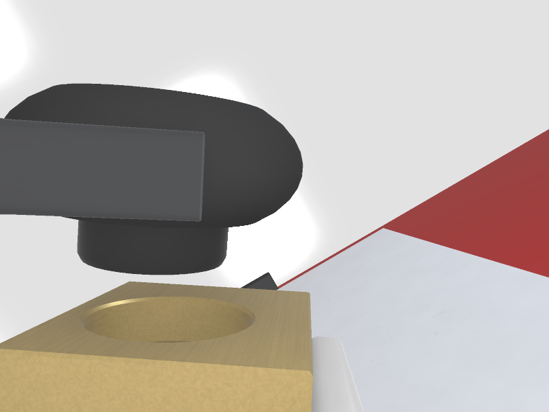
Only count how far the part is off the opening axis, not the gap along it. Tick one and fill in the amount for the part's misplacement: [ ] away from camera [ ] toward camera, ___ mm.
Away from camera, 12.0 mm
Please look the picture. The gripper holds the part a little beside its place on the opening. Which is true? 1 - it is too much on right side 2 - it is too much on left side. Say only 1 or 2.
2
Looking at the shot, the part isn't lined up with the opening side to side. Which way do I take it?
Right
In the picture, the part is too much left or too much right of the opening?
Too much left
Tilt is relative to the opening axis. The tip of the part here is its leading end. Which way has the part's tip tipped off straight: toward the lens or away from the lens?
Away from the lens, by 4°.
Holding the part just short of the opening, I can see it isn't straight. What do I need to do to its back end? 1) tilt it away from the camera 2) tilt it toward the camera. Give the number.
1
